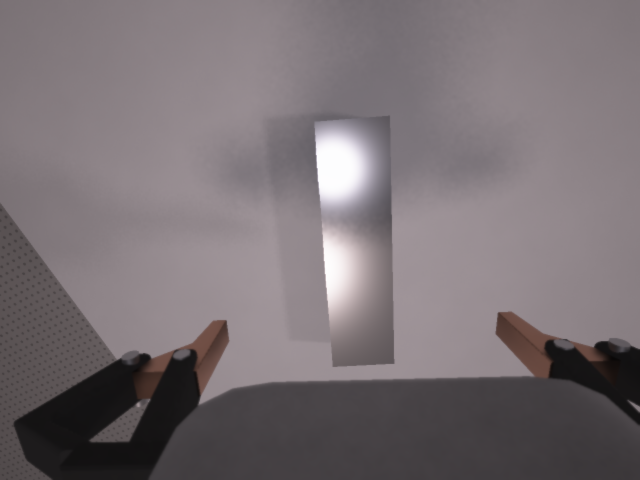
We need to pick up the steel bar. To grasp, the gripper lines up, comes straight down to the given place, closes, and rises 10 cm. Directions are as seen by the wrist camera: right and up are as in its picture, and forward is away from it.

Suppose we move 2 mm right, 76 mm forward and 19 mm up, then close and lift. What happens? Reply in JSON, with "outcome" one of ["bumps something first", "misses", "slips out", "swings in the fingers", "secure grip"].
{"outcome": "secure grip"}

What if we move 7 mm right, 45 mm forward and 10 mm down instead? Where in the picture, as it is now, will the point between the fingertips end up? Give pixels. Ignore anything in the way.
[362, 323]

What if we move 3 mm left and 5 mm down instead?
[351, 340]

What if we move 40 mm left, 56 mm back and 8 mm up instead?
[187, 364]

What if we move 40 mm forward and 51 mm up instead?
[350, 201]

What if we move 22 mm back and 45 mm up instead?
[369, 194]

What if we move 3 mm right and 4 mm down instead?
[367, 339]
